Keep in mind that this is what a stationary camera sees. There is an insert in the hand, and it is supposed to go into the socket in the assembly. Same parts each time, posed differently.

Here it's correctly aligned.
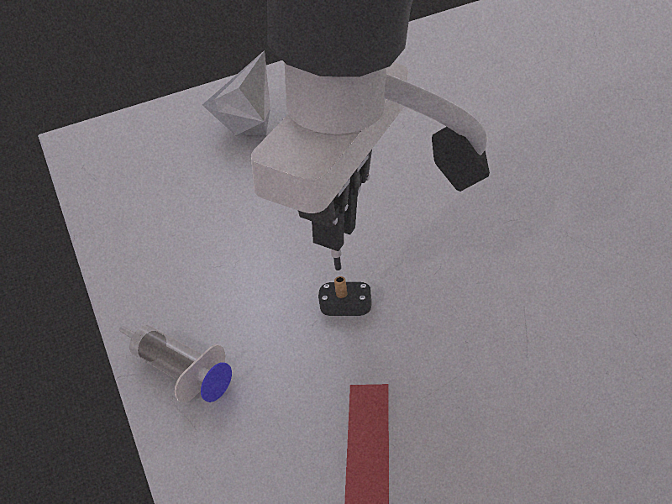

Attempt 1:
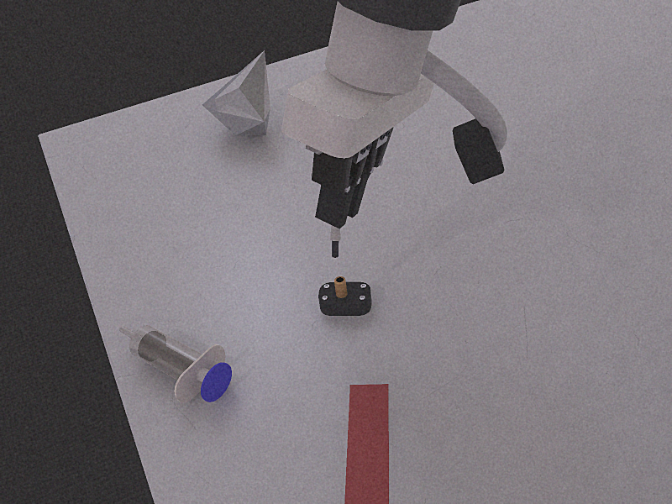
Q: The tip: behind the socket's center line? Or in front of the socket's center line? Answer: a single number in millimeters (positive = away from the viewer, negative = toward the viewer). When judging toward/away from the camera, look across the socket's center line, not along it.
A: -1.9
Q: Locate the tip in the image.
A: (335, 256)

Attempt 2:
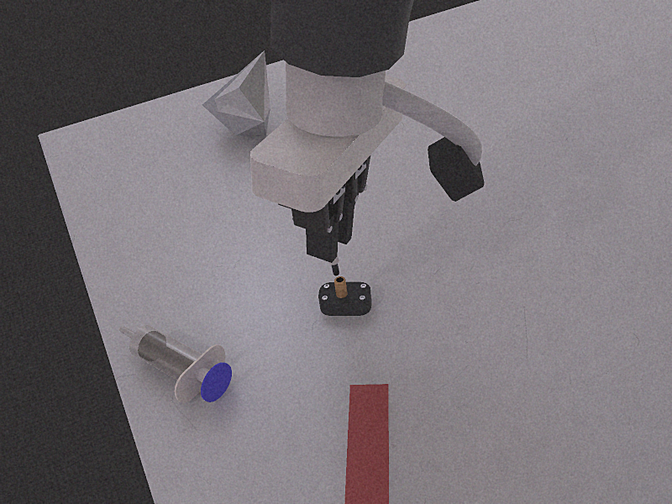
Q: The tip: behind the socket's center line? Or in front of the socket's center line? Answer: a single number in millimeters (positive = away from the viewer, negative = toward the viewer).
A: +2.7
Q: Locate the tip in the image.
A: (336, 273)

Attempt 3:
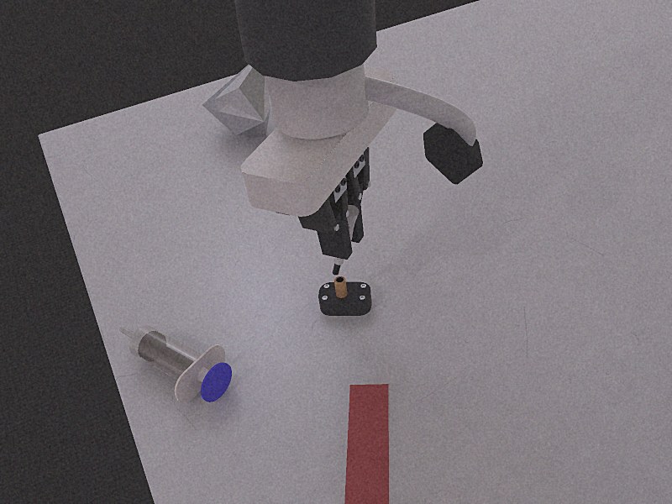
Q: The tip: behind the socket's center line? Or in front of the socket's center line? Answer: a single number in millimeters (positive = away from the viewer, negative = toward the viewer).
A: +5.6
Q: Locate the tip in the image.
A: (335, 272)

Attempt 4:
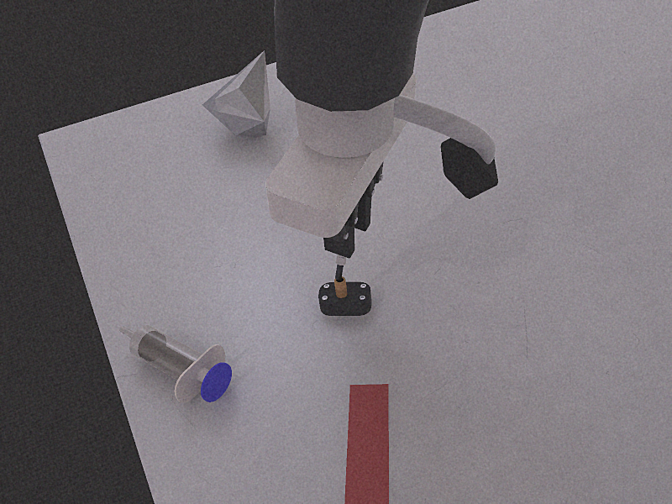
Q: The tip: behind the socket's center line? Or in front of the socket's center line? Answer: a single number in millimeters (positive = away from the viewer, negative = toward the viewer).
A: +1.0
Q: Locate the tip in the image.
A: (338, 278)
